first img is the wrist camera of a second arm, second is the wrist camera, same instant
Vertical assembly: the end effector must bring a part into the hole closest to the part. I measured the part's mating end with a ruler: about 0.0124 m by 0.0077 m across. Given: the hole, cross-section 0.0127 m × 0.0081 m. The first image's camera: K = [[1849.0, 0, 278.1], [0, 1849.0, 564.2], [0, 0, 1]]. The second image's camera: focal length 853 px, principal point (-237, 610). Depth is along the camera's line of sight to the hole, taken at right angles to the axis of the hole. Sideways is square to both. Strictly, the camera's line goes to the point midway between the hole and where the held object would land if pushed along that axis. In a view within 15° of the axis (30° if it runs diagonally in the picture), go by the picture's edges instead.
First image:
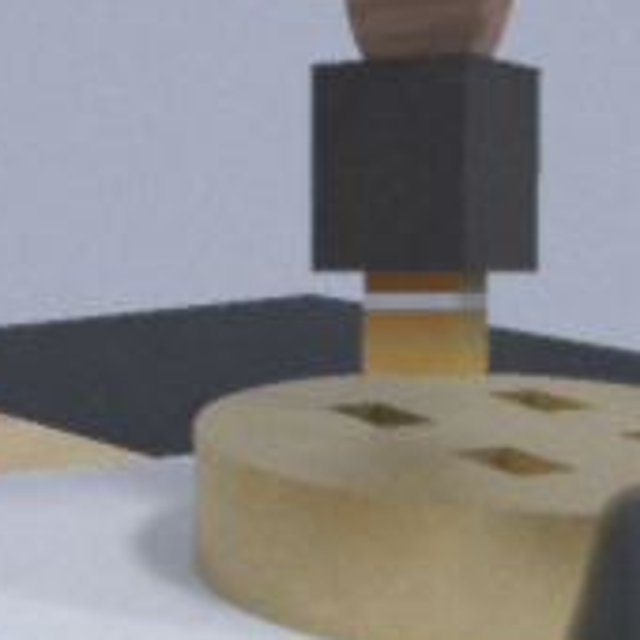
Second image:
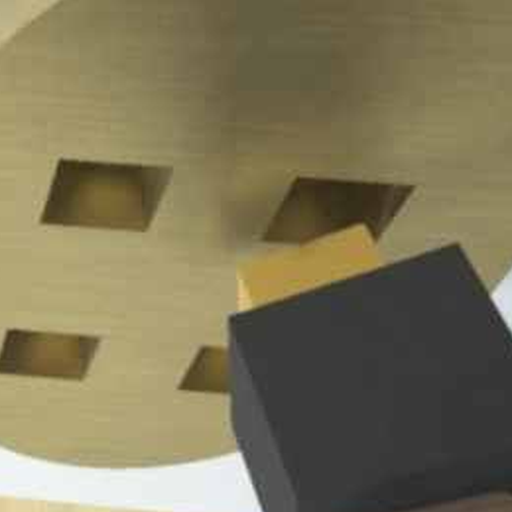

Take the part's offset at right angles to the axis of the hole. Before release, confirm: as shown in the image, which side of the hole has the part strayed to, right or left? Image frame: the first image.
Right
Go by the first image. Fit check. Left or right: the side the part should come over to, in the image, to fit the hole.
Left
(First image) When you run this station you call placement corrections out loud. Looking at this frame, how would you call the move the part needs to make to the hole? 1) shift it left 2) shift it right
1
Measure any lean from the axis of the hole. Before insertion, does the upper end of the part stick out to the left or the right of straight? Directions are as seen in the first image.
left
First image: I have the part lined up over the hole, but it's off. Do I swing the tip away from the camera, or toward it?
Away from the camera.
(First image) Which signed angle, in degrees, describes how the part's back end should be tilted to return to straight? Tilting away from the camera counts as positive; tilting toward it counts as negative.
-8°
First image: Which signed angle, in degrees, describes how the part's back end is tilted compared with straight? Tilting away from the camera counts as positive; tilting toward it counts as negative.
+8°
